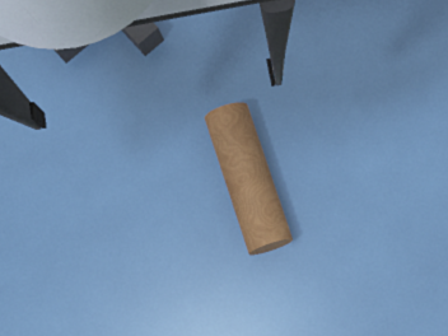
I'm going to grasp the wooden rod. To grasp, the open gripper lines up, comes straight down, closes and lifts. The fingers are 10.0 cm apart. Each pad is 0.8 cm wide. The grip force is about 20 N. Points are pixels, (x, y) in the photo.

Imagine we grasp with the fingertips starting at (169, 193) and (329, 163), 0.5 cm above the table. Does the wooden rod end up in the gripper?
Yes
